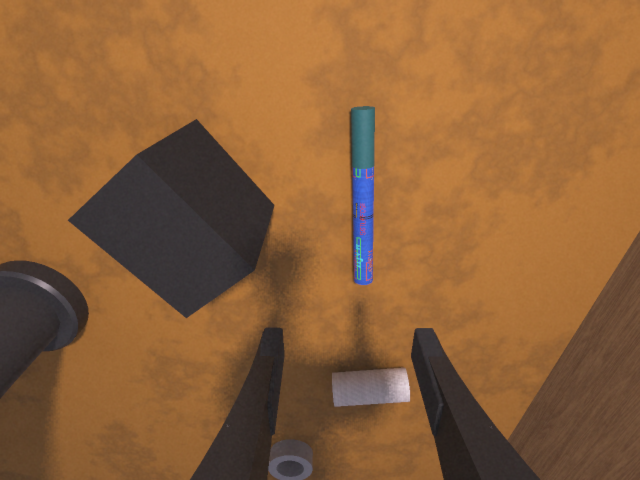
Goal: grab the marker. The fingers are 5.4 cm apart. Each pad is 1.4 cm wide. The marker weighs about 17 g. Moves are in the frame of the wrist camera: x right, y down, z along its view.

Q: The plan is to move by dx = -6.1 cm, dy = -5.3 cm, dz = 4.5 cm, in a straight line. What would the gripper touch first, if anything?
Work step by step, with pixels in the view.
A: Path of the gripper's tip: (348, 342) to (228, 221)
Height above the table: 15.4 cm to 9.0 cm
After 8.7 cm, a finger hits the box at (175, 240).
Answer: The box

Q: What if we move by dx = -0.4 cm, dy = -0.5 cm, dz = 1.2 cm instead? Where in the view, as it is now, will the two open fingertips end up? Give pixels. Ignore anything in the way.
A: (278, 323) and (397, 324)

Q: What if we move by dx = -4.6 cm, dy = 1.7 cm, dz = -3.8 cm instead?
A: (126, 427) and (295, 428)

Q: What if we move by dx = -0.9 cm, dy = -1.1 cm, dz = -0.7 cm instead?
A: (260, 320) and (394, 320)

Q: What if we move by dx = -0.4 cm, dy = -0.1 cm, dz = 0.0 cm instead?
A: (274, 341) and (403, 341)
